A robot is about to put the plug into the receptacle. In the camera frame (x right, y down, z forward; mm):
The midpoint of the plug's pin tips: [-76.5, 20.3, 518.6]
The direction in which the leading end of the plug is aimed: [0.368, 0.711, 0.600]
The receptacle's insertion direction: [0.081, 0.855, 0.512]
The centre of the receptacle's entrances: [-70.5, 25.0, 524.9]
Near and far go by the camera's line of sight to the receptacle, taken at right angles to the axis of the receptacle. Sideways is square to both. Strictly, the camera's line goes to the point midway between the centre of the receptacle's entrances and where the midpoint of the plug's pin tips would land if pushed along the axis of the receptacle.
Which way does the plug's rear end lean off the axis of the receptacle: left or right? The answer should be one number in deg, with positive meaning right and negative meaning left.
-18.6

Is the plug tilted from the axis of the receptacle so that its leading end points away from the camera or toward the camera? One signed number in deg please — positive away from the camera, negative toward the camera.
+5.0

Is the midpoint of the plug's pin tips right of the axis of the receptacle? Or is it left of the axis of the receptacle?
Left

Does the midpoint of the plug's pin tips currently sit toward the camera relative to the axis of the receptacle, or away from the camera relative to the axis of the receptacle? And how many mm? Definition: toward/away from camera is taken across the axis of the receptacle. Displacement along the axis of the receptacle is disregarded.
2 mm toward
